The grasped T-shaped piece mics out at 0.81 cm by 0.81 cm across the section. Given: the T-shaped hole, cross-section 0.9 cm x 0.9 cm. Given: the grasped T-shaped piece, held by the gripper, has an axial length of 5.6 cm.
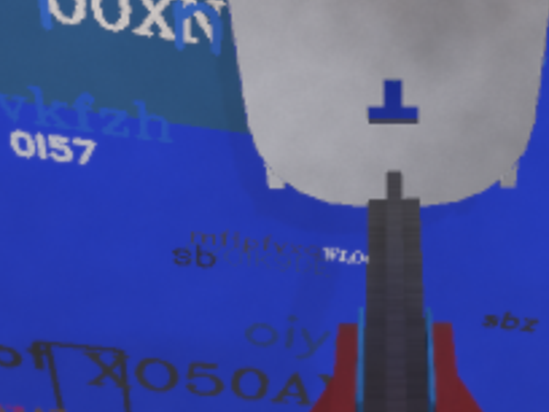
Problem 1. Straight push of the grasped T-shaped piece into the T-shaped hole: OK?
Yes. It's lined up and straight, so guide it straight in.
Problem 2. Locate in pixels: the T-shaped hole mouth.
[392, 102]
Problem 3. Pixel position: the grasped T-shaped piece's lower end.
[393, 192]
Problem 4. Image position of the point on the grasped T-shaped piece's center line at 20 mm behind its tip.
[394, 283]
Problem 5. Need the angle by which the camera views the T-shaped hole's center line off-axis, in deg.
33.2
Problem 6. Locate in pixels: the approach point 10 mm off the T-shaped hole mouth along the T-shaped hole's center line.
[393, 135]
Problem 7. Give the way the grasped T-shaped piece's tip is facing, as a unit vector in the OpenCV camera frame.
[-0.02, -0.75, 0.66]
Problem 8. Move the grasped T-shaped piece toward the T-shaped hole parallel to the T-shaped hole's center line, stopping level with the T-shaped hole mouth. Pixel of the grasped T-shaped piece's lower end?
[392, 102]
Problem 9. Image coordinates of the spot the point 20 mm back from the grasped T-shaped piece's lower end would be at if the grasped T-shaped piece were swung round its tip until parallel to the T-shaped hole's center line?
[394, 283]
